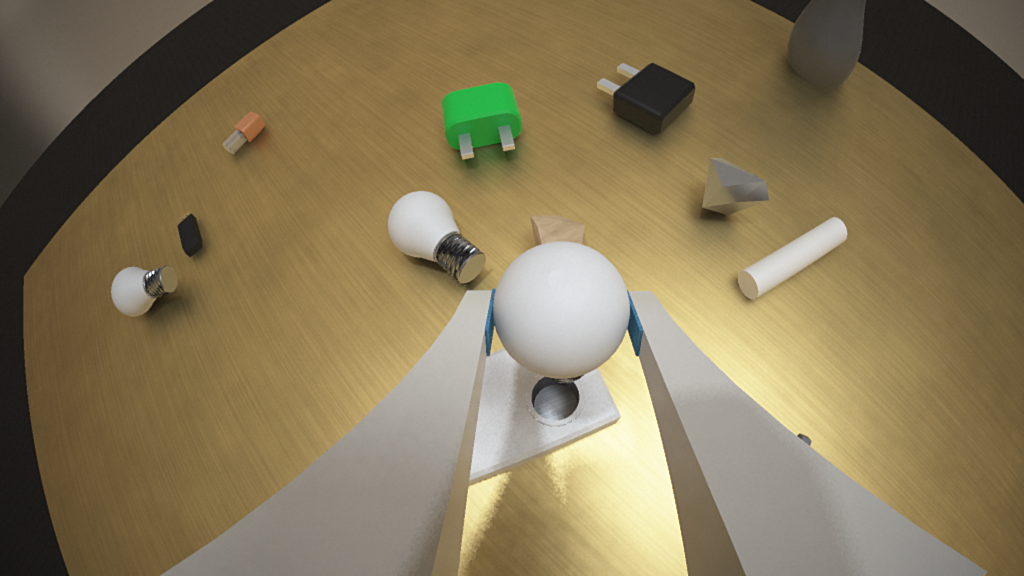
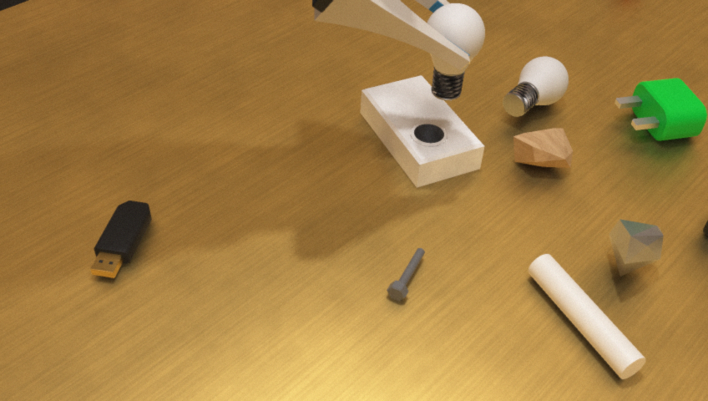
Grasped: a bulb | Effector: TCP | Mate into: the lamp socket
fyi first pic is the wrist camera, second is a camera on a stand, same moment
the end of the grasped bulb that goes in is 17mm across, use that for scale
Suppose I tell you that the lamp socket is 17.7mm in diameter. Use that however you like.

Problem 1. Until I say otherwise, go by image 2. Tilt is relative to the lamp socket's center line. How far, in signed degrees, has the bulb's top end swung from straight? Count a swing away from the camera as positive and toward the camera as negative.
+2°

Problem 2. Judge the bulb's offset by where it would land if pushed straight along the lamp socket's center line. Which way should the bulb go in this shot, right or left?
It should go left.

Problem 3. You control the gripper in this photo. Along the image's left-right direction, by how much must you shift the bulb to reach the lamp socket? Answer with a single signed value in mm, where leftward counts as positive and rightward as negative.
+6.1 mm

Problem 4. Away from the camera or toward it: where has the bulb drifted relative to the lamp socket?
Toward it

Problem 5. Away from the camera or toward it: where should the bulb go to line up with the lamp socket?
Away from it

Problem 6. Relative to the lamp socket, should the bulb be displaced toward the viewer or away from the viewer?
Away from the viewer
